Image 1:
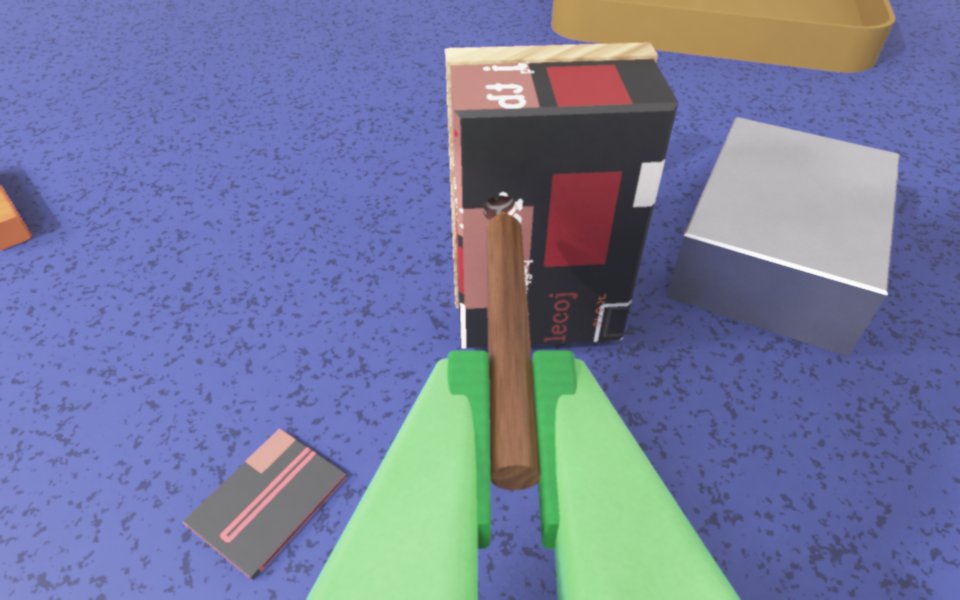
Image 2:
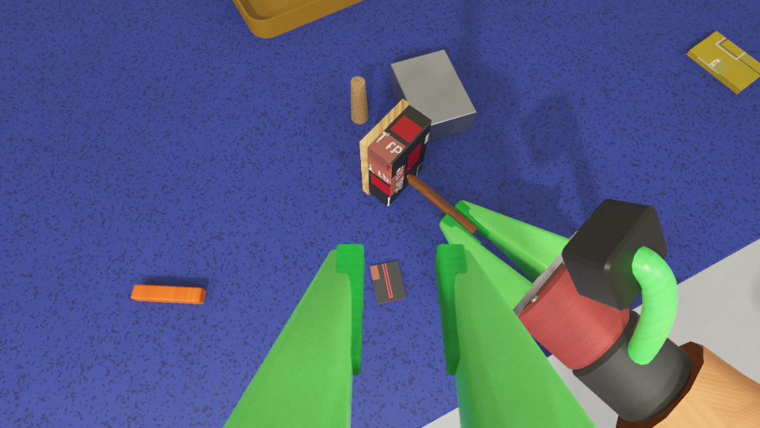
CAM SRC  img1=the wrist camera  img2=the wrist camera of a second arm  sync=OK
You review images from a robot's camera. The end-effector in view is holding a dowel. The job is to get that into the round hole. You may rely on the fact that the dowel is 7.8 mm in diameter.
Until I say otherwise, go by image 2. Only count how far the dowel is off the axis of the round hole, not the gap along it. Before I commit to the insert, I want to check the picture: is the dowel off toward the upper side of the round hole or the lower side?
It's off toward the upper side in the picture.
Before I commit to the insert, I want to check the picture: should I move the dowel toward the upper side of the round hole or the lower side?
Move it toward the lower side in the picture.
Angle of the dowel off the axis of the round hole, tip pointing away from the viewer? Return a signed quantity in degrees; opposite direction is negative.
1
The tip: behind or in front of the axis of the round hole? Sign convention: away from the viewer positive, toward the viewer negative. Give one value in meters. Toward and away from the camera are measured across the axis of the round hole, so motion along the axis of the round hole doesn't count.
-0.0045
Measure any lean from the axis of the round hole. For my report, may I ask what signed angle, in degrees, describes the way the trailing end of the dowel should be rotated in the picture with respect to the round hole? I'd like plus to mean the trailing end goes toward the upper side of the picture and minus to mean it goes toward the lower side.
+4°
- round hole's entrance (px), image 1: x=499, y=209
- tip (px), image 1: x=503, y=215
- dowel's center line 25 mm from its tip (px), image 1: x=507, y=293
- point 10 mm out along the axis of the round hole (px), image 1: x=503, y=235
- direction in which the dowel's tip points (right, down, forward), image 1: [0.00, -0.71, 0.70]
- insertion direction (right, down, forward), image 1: [-0.07, -0.71, 0.70]
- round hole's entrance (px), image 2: x=398, y=171
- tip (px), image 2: x=407, y=175
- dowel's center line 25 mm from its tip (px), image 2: x=432, y=196
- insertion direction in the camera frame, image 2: [-0.76, -0.60, 0.24]
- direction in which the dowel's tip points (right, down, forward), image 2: [-0.72, -0.64, 0.26]
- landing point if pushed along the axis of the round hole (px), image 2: x=398, y=168
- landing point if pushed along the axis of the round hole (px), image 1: x=499, y=192
